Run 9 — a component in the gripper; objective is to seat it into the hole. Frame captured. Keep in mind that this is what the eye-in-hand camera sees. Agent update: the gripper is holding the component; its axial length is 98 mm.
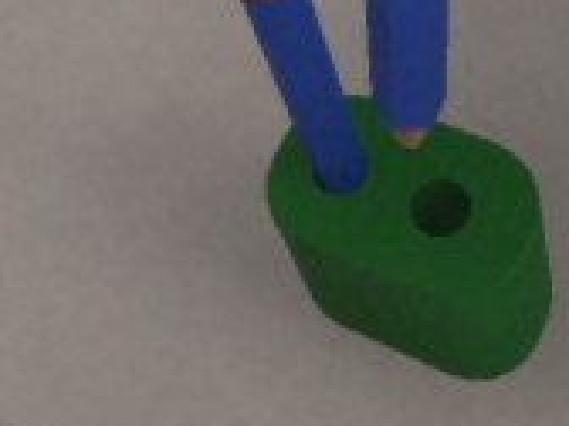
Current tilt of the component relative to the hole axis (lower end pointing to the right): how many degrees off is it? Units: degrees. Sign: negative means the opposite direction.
-7
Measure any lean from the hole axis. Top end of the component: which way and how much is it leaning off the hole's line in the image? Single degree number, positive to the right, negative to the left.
7°
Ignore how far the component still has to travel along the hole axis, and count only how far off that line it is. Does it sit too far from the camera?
No.
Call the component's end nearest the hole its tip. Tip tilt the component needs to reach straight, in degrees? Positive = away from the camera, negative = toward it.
-2°
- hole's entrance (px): (440, 207)
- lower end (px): (409, 150)
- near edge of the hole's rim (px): (448, 235)
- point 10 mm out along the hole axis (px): (433, 181)
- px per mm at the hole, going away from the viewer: 5.8
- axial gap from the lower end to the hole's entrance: 44.1 mm
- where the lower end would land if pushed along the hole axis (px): (446, 274)
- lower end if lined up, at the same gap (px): (404, 76)
